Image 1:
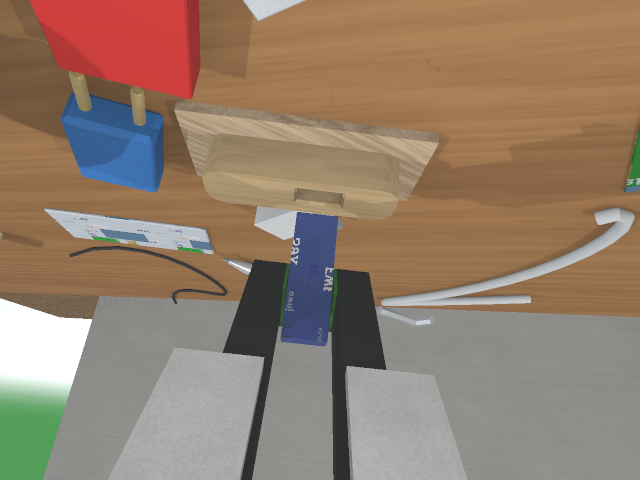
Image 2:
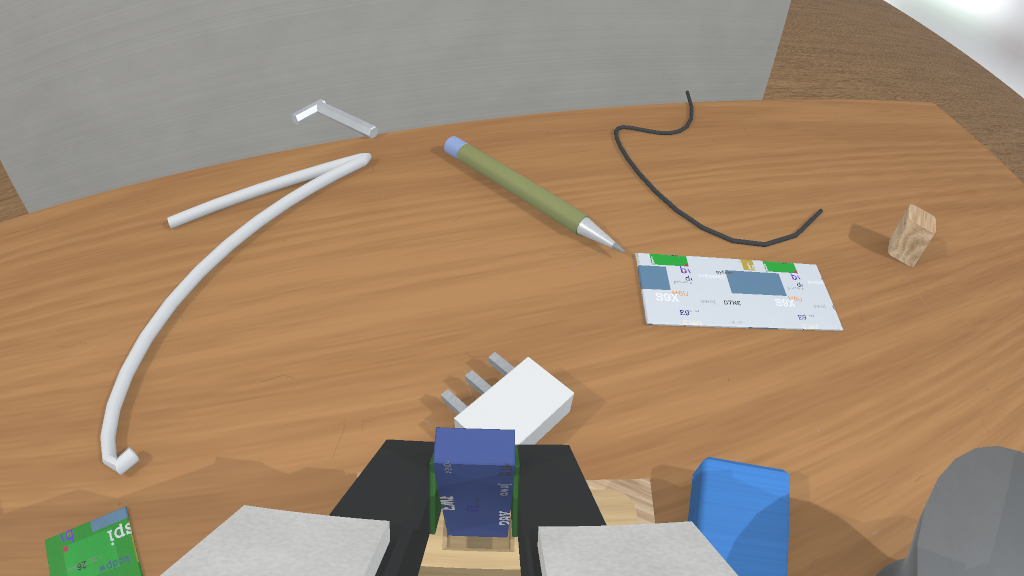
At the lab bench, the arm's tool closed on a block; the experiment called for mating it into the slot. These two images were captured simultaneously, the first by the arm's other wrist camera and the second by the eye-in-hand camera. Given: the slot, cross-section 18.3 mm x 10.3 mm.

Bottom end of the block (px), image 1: (317,218)
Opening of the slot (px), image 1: (319,198)
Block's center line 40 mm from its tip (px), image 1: (306,317)
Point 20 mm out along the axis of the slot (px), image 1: (314,243)
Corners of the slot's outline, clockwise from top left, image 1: (297,189), (342,195), (339,206), (296,201)
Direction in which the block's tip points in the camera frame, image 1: [0.09, -0.91, 0.39]
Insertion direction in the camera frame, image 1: [0.09, -0.91, 0.39]
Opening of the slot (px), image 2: (478,530)
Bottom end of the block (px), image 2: (478,523)
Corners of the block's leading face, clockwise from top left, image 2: (449,508), (507,510), (507,537), (447,535)
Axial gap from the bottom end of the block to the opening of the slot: 9.5 mm
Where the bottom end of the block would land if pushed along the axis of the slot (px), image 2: (478,533)
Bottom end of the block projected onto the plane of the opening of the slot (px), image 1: (319,197)
